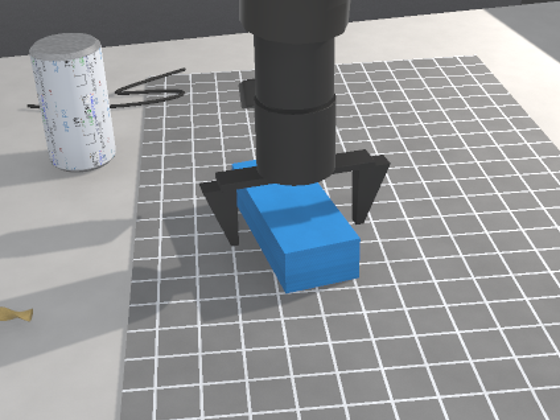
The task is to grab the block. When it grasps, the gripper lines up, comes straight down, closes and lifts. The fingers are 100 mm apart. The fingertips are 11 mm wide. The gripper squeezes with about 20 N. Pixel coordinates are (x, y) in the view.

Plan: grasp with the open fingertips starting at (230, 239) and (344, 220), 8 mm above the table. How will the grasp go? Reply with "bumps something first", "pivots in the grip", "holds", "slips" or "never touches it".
holds
